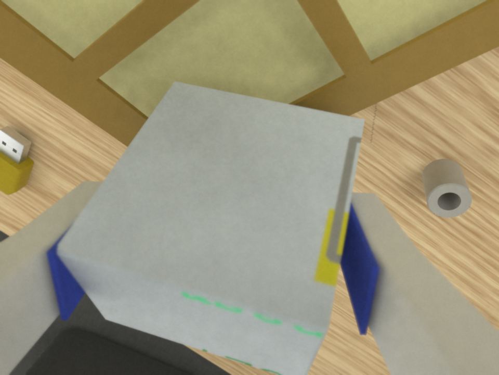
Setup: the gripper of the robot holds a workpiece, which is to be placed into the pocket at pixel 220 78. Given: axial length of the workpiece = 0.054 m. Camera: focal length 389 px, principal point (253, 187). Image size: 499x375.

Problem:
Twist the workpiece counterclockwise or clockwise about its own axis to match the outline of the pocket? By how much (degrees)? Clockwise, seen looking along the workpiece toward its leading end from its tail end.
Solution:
Counterclockwise, 36°
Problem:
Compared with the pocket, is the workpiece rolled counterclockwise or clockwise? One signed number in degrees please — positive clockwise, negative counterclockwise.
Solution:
36
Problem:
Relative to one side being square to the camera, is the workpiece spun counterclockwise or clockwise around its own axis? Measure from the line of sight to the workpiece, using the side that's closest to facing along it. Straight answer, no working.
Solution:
Counterclockwise
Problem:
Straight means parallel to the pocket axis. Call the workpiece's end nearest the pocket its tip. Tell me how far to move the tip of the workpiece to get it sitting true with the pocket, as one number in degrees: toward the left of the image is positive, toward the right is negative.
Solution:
16°
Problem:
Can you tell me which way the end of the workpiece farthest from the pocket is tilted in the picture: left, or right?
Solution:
Left
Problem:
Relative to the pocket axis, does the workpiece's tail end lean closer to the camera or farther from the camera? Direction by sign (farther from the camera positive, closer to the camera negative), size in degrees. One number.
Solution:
-2
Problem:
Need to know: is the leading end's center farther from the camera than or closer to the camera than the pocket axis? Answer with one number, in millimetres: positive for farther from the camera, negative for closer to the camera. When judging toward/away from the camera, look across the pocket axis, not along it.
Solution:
15.4
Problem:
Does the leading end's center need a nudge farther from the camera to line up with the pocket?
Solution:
No
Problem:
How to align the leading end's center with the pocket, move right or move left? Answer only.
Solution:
Left
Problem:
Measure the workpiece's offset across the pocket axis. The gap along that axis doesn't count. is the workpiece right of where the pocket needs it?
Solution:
yes
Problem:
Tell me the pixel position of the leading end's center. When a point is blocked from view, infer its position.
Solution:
(264, 144)
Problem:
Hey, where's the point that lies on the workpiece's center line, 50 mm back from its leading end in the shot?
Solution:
(199, 305)
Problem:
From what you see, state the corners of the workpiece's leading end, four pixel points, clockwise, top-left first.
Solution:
(178, 82), (361, 119), (338, 197), (190, 163)
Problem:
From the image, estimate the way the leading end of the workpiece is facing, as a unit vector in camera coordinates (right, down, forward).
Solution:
[0.28, -0.74, 0.61]
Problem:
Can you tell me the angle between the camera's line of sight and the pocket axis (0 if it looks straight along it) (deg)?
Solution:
38°
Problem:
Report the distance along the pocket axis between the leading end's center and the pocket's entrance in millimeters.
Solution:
8.7 mm
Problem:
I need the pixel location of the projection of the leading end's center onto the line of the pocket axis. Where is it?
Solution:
(218, 100)
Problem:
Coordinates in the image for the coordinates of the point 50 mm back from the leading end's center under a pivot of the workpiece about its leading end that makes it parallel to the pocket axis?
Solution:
(265, 319)
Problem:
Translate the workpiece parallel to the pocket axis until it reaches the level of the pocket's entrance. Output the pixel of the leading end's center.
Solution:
(263, 123)
